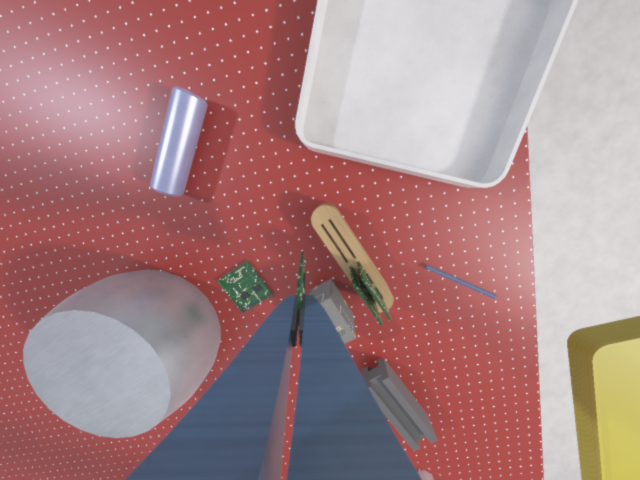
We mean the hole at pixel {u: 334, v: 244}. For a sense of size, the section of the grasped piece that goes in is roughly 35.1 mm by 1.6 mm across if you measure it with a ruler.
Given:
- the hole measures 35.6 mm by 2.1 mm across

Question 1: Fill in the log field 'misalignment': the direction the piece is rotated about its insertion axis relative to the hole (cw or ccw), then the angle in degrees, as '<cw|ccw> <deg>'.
cw 35
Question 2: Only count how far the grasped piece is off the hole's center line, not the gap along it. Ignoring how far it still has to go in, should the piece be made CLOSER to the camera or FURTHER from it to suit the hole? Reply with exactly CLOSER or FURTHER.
CLOSER
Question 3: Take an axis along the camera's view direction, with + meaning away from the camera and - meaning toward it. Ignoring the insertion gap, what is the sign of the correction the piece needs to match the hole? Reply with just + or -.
-
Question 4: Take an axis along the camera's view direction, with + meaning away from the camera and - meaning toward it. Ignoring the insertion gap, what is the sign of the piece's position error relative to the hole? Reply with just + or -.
+
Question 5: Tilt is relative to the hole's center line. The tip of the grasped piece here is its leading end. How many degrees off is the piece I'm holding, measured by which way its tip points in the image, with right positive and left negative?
-7°
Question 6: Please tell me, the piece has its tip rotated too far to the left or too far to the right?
Too far to the left.
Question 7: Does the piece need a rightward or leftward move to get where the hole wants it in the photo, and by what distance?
Rightward, 16 mm
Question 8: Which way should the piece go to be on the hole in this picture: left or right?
right
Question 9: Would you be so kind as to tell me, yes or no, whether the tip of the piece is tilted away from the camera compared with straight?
No
